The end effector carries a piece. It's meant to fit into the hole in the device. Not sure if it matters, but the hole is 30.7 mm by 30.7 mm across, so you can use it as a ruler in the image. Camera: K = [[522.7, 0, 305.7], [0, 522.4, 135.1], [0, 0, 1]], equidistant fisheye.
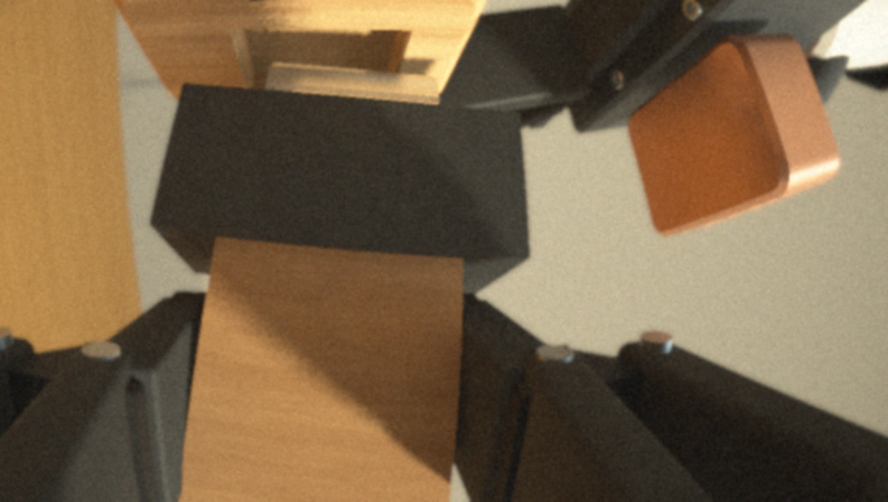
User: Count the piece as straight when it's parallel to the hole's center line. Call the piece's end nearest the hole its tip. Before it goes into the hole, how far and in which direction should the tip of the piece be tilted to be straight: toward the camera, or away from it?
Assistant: 8° toward the camera

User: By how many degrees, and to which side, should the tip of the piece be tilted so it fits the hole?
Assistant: 5° to the left

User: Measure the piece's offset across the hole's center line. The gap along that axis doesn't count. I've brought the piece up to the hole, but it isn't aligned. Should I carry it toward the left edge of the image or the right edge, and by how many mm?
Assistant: The left edge, 5.7 mm

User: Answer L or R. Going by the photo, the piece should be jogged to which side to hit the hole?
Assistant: L

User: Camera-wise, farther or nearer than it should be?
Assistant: Farther

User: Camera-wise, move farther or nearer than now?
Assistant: Nearer

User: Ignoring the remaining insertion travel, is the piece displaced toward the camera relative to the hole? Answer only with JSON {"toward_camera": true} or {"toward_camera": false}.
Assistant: {"toward_camera": false}
